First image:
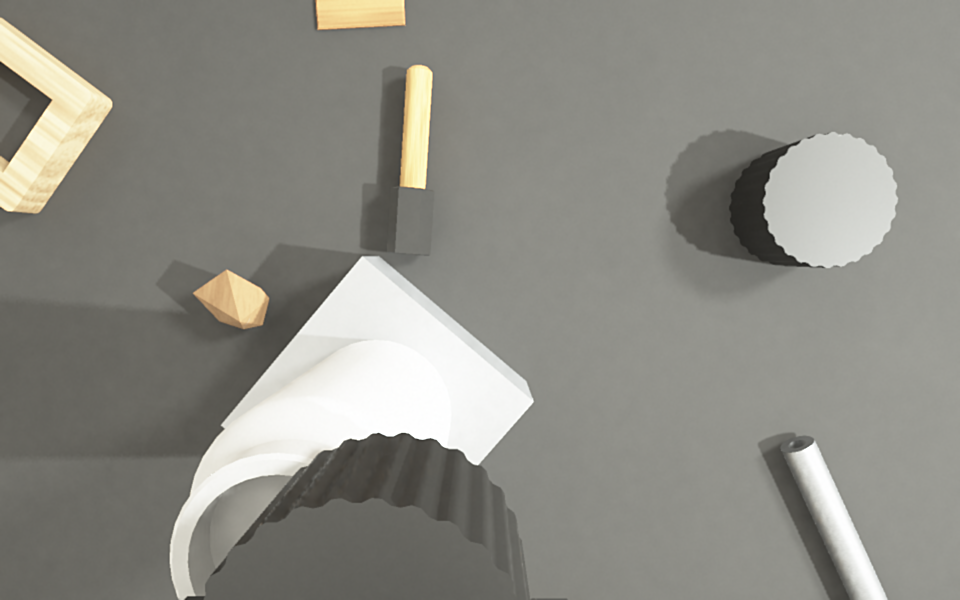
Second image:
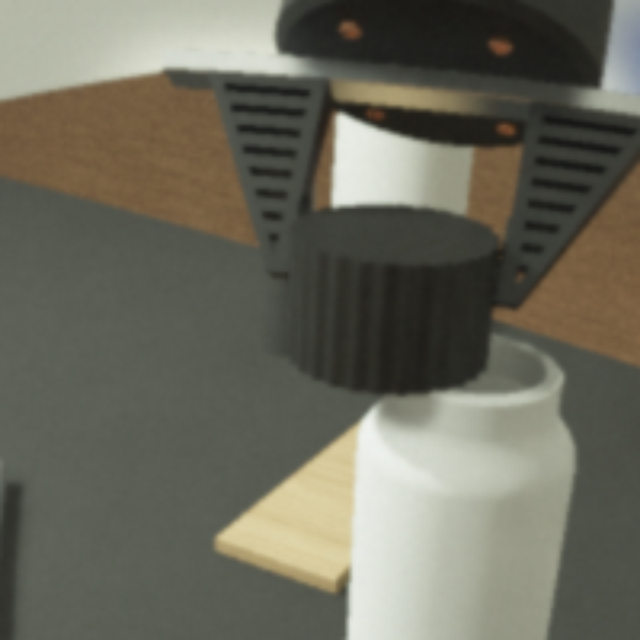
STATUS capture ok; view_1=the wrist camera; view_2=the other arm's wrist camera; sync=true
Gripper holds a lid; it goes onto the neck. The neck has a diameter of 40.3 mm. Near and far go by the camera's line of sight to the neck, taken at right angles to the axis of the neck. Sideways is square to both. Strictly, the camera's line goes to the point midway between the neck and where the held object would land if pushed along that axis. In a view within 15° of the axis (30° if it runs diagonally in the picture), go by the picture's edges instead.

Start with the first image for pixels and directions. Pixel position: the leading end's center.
[393, 558]
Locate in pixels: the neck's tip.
[279, 563]
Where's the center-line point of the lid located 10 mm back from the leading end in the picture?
[384, 589]
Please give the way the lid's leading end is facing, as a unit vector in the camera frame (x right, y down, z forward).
[0.00, -0.08, 1.00]
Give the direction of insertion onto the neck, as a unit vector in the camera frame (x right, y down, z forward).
[0.00, -0.08, 1.00]
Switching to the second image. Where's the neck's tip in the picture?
[475, 364]
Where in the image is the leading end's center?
[387, 352]
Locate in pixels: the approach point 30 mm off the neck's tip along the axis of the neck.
[489, 239]
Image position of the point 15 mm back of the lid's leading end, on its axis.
[391, 291]
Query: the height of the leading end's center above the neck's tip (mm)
0.2
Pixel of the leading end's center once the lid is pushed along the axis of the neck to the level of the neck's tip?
[387, 353]
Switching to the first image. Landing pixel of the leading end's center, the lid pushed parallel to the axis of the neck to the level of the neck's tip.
[393, 558]
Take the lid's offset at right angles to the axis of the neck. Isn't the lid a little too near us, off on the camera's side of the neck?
Yes
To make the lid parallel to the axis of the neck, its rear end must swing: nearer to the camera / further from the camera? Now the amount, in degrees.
0 deg
